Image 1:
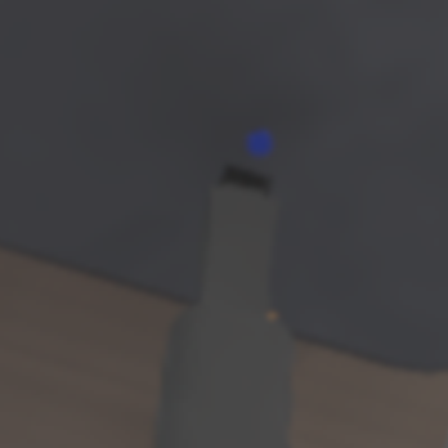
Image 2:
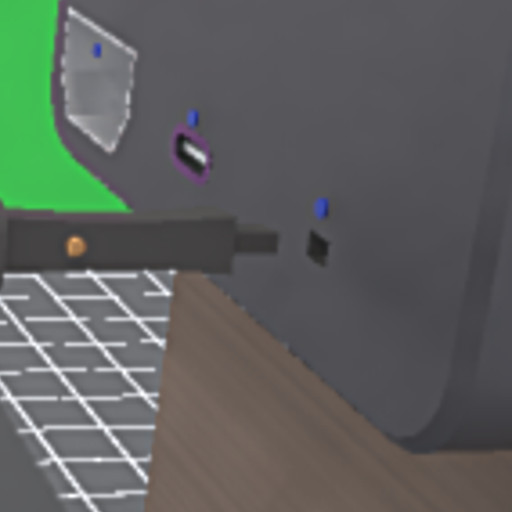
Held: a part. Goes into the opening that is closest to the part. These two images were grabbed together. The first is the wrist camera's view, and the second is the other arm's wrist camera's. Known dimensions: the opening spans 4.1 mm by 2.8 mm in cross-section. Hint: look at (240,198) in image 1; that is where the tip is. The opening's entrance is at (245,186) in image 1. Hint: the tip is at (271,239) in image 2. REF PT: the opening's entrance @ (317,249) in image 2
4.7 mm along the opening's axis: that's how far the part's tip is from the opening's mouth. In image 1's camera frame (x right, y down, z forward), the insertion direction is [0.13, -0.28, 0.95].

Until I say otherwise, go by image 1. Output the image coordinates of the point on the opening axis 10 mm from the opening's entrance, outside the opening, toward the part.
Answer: (243,238)

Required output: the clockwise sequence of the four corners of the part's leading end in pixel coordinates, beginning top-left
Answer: (221,181), (264,190), (259,215), (216,206)

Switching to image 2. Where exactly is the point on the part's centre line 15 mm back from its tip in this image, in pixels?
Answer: (124,240)

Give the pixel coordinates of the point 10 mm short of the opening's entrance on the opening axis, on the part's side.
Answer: (220,250)

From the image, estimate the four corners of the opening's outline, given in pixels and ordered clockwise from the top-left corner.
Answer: (310,229), (329,243), (324,269), (306,255)

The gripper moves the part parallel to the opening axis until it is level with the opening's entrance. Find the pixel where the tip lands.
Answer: (315,238)

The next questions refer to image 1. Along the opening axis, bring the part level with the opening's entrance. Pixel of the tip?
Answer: (241,174)

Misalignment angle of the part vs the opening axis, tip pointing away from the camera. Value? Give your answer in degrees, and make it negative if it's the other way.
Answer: 0

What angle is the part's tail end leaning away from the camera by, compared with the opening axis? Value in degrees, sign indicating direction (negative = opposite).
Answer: 0

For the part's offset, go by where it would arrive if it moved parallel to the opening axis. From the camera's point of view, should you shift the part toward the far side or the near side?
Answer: The far side

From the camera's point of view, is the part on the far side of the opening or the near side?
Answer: The near side

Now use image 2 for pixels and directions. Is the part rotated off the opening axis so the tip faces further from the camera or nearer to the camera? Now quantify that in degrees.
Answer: 1° nearer
